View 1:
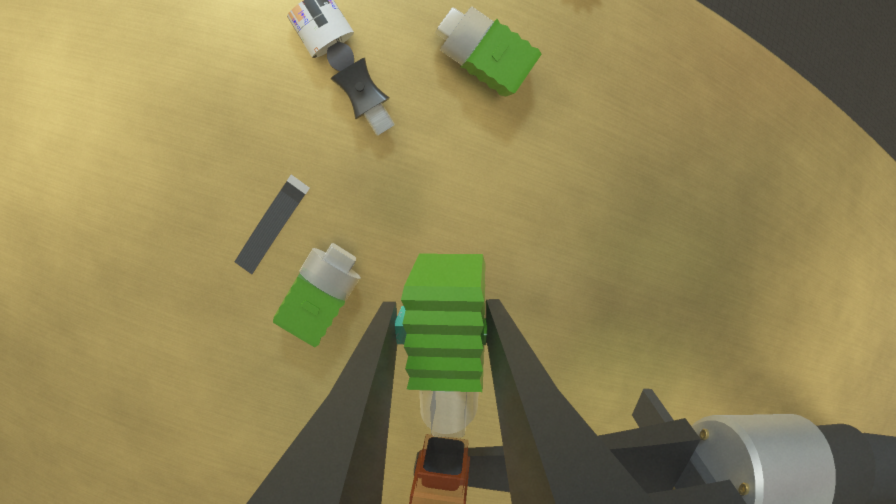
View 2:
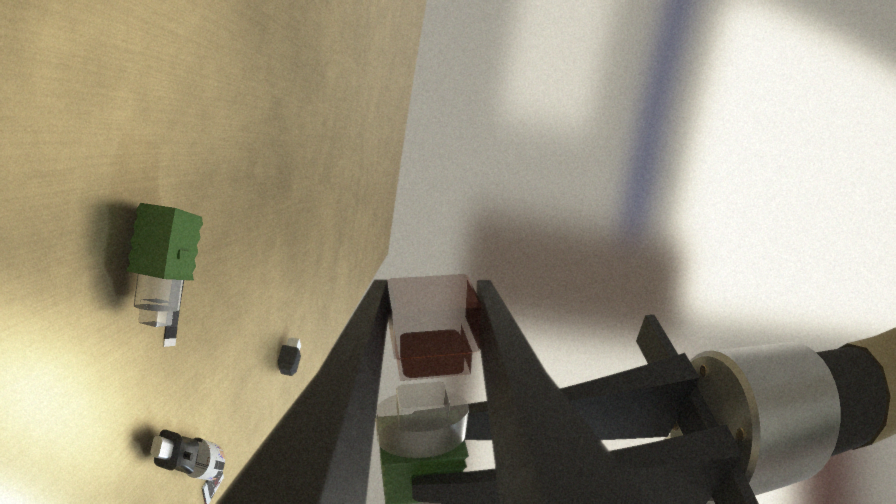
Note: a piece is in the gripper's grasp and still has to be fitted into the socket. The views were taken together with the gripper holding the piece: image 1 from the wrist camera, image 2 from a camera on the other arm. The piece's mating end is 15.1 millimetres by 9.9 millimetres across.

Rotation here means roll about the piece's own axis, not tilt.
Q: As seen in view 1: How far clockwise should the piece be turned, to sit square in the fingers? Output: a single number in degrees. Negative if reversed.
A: -6.2
